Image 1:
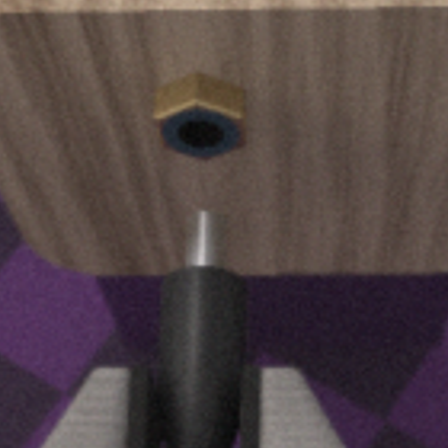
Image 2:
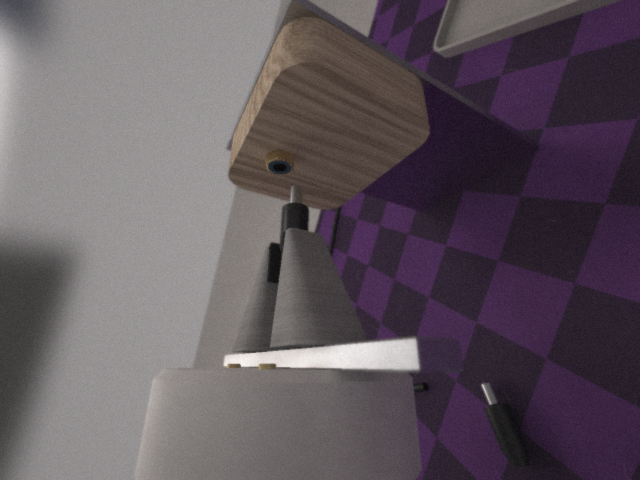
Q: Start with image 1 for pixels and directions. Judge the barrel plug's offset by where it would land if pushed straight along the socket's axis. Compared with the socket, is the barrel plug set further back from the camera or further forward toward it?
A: Further back
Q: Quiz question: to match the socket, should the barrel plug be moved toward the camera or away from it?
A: Toward it
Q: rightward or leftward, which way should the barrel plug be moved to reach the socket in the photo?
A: leftward
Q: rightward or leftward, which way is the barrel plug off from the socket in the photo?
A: rightward
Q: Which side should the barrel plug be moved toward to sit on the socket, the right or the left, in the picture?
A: left
